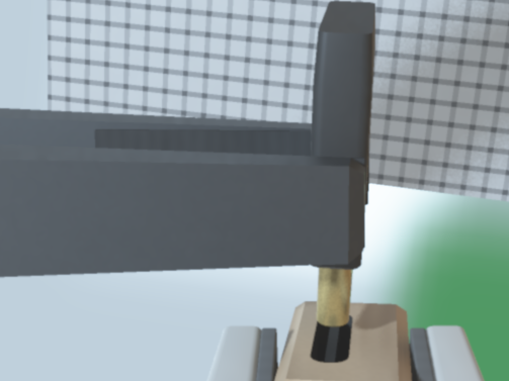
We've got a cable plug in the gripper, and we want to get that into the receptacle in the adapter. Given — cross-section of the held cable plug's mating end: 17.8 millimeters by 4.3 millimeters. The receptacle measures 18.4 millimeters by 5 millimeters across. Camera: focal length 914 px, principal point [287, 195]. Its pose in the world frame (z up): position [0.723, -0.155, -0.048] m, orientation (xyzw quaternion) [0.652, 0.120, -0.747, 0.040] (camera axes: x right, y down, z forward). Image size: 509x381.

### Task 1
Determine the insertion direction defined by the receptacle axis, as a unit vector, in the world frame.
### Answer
[0.00, -1.00, -0.10]
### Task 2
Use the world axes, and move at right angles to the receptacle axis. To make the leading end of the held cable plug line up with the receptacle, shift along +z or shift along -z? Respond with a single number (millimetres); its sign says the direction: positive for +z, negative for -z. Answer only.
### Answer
0
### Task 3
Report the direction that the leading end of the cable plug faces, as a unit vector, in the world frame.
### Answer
[-0.14, -0.99, -0.05]
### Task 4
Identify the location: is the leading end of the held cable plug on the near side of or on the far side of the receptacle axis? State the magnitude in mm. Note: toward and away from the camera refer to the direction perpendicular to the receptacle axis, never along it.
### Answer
6 mm to the far side
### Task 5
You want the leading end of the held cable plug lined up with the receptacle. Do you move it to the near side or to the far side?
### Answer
Near side
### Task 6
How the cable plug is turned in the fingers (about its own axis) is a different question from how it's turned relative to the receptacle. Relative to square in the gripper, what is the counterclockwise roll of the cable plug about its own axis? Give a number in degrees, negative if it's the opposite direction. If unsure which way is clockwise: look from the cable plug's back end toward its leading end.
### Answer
0
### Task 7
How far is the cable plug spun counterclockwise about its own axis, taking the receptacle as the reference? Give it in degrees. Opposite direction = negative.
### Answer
0
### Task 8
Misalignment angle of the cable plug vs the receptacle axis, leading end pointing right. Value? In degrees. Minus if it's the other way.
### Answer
-2
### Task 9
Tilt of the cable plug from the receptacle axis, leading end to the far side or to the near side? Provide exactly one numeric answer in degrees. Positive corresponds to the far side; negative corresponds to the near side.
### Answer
9
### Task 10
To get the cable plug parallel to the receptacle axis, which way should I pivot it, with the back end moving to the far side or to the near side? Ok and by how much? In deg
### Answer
9° to the far side
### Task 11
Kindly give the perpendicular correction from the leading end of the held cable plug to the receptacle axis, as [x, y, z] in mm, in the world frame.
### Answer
[5.8, 0.0, -0.2]
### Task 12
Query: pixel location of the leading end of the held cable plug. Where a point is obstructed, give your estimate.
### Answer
[335, 296]
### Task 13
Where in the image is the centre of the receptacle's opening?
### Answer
[332, 336]
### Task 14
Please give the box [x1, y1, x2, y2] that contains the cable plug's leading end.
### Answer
[315, 268, 353, 328]
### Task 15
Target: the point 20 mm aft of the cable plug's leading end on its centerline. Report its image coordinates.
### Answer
[341, 161]
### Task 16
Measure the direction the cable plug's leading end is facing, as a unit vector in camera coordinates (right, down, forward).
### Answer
[-0.02, 0.93, 0.36]
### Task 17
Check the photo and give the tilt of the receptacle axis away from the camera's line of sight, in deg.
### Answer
69
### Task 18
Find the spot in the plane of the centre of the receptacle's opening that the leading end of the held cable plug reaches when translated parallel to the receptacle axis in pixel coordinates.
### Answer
[335, 320]
